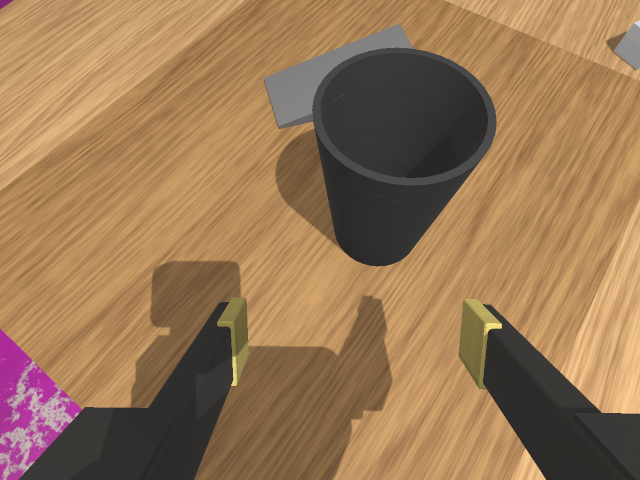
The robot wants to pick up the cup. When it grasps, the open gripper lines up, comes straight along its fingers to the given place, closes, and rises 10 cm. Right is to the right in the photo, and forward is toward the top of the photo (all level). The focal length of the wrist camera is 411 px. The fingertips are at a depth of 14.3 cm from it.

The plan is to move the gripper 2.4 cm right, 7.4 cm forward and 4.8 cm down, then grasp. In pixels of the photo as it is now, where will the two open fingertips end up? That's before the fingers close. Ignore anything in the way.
(319, 213) and (458, 213)

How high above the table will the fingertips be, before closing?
4.7 cm

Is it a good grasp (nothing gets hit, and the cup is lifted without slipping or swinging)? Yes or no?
Yes
